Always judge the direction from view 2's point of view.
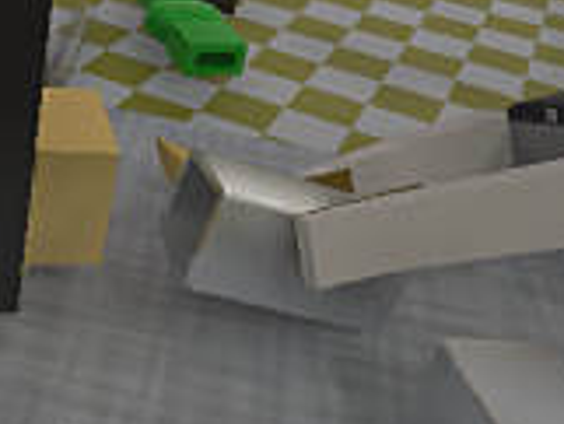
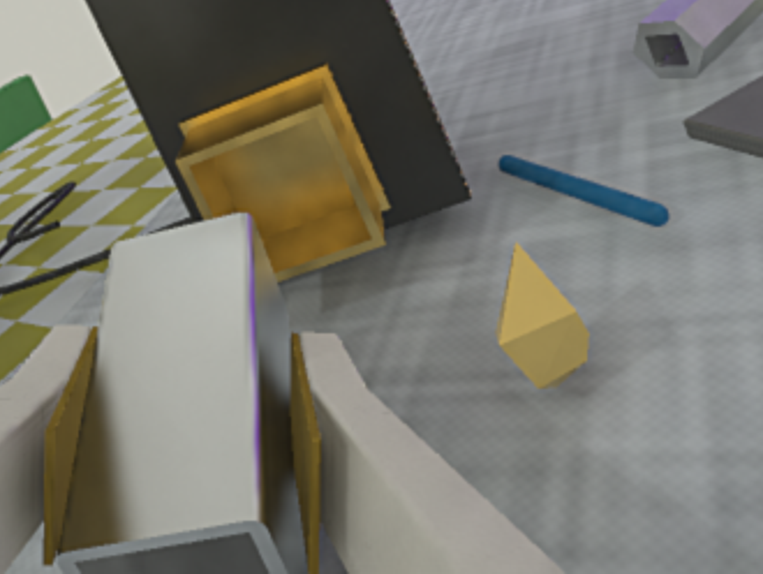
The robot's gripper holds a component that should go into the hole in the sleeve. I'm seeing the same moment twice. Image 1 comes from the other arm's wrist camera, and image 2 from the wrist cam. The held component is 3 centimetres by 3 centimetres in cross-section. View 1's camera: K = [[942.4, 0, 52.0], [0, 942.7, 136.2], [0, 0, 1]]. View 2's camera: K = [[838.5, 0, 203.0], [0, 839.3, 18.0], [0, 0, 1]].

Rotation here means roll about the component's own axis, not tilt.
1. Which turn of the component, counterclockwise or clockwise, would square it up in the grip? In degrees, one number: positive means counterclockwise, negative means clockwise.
-17.9
